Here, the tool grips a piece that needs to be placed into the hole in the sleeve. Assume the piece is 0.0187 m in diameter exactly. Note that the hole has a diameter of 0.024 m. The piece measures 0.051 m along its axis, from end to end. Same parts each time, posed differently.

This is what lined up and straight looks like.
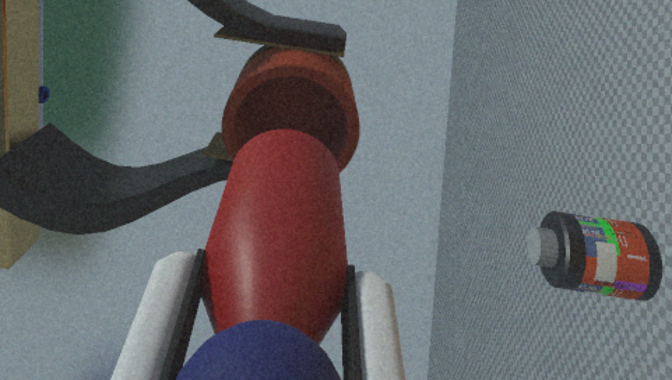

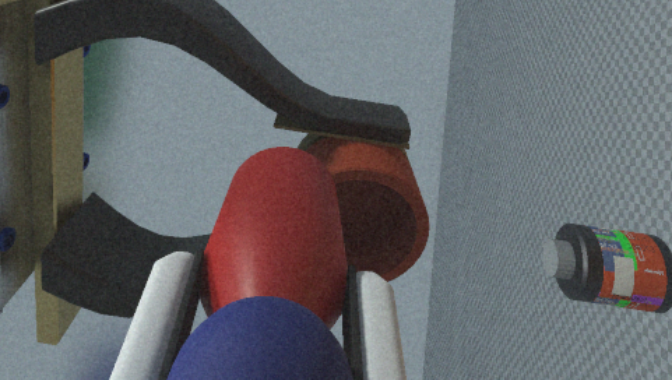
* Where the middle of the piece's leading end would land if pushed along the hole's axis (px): (285, 165)

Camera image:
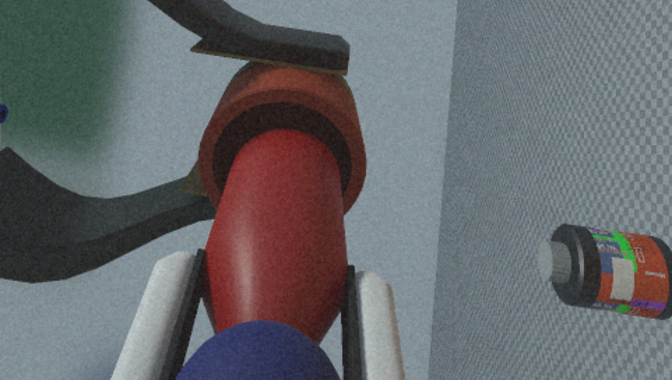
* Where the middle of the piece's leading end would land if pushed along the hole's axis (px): (285, 177)

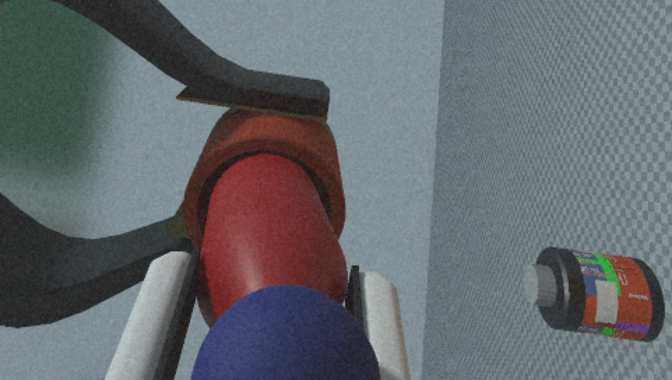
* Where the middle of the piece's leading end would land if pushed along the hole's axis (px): (265, 200)

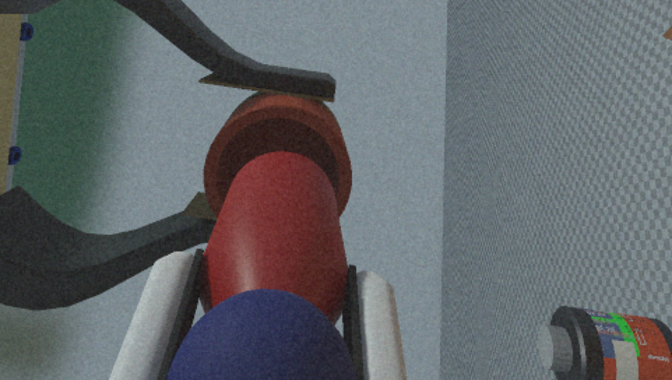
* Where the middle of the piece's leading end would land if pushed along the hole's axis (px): (284, 182)

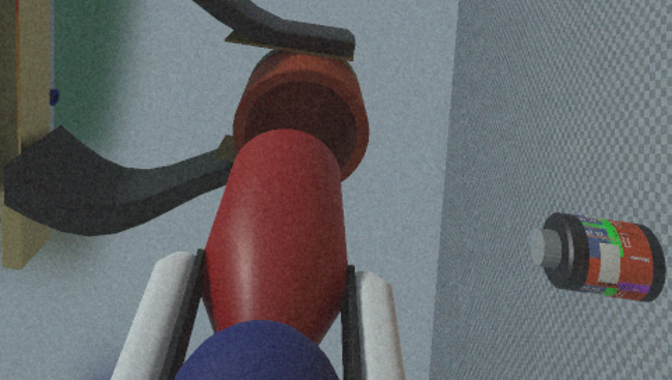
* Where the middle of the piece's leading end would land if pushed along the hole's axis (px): (291, 128)

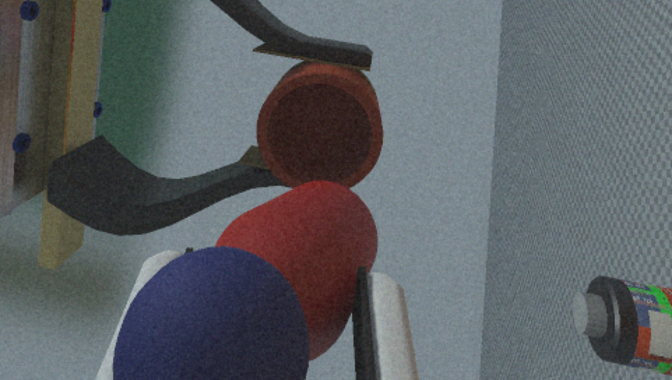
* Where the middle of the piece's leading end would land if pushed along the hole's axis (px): (331, 170)

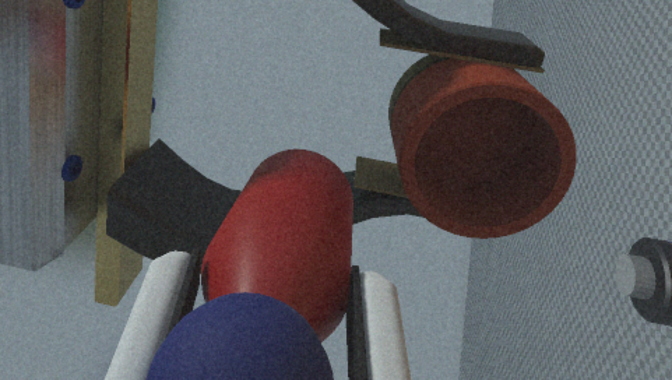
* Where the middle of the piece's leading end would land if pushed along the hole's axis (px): (299, 195)
